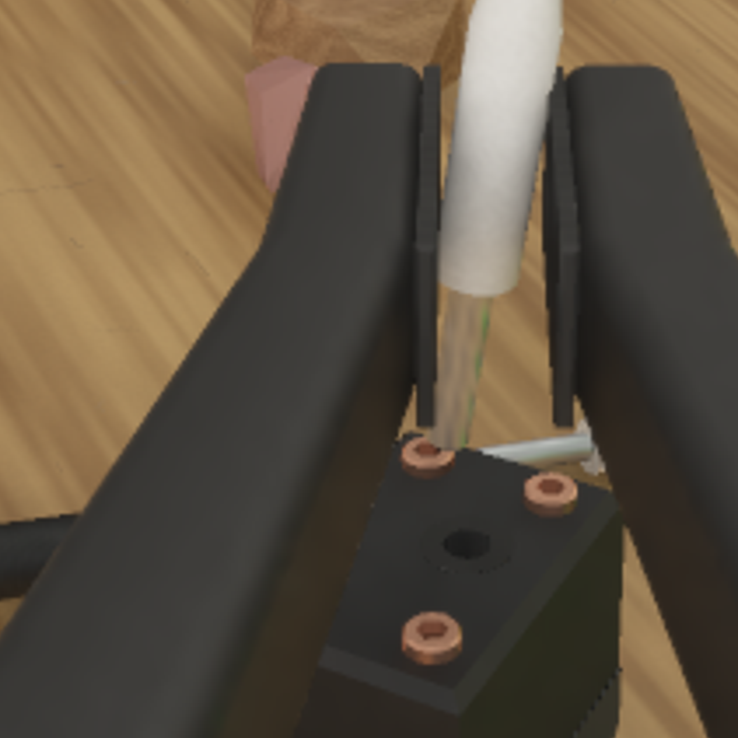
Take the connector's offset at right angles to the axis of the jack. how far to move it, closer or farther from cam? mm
closer, 2.1 mm
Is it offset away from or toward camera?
Away
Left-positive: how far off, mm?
2.0 mm
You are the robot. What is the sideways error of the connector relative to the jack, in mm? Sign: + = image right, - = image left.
-2.0 mm
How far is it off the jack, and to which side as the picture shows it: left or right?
2.0 mm to the left
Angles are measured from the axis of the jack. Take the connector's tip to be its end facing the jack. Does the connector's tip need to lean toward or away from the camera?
It needs to lean toward the camera.
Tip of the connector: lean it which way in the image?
Right
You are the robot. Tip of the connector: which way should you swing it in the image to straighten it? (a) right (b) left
a
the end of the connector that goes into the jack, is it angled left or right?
left
